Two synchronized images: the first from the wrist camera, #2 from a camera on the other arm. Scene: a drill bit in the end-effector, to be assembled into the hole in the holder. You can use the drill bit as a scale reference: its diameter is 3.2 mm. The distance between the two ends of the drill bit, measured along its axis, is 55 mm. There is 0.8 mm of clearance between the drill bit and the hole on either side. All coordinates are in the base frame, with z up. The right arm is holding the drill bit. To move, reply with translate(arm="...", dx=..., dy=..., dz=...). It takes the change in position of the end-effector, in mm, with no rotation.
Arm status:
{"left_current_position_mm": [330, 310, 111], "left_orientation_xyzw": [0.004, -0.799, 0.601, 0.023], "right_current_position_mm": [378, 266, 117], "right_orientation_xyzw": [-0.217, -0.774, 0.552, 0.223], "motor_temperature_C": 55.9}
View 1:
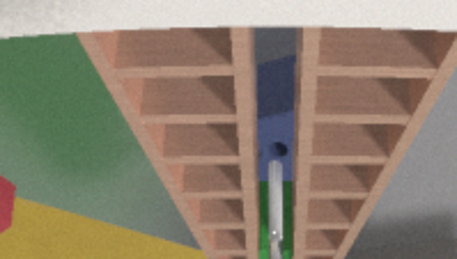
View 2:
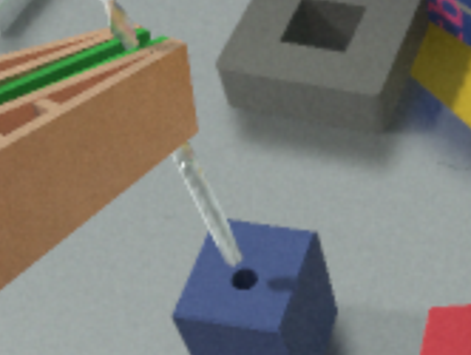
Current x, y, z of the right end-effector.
[378, 266, 117]
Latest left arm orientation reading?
[0.004, -0.799, 0.601, 0.023]
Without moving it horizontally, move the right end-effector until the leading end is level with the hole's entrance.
translate(arm="right", dx=0, dy=0, dz=-7)
